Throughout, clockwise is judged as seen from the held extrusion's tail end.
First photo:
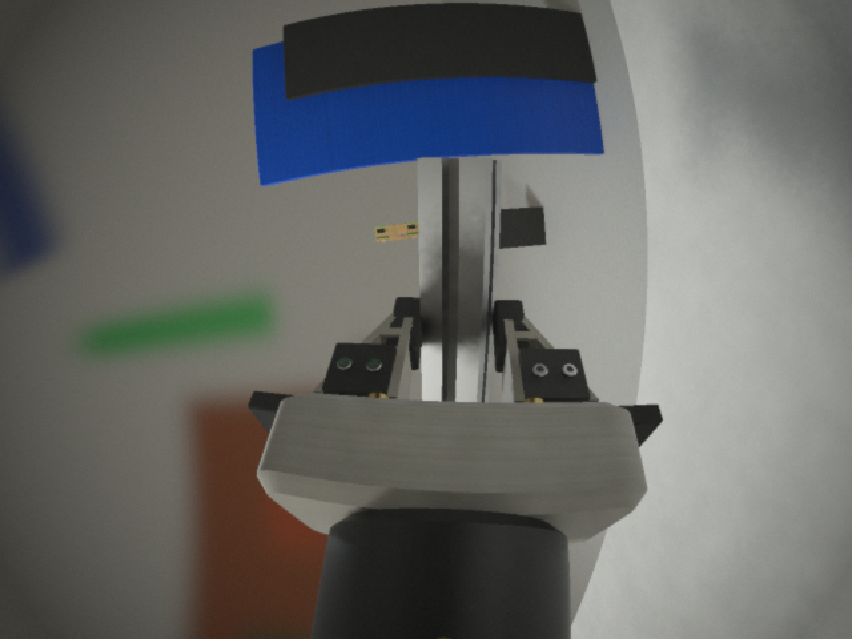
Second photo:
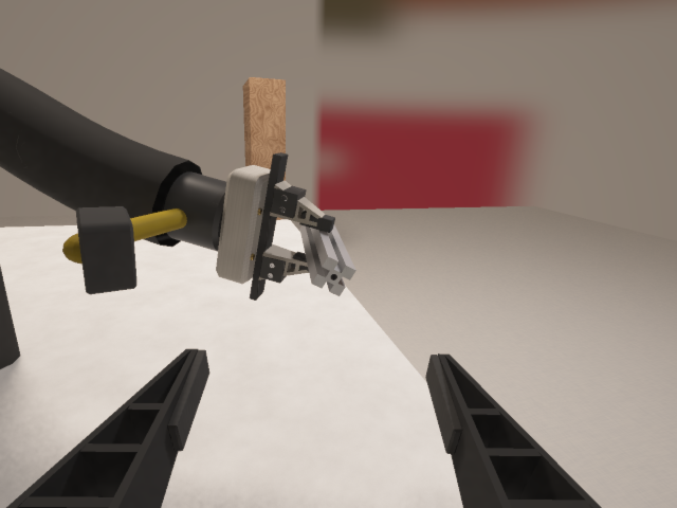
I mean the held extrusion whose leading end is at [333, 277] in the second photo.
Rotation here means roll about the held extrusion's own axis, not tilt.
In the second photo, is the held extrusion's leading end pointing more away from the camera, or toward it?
toward
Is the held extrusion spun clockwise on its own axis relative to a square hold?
no
